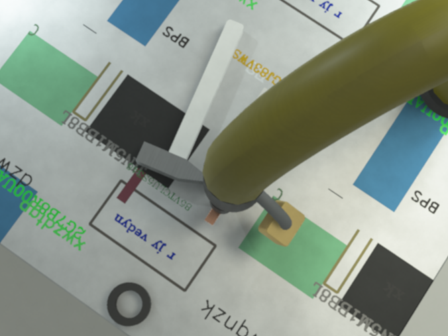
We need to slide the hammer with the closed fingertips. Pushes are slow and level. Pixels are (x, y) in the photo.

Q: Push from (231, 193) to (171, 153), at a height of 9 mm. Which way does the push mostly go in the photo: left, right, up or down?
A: left

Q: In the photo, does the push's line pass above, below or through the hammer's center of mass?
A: Through it

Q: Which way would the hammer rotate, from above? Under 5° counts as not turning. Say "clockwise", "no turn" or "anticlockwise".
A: no turn
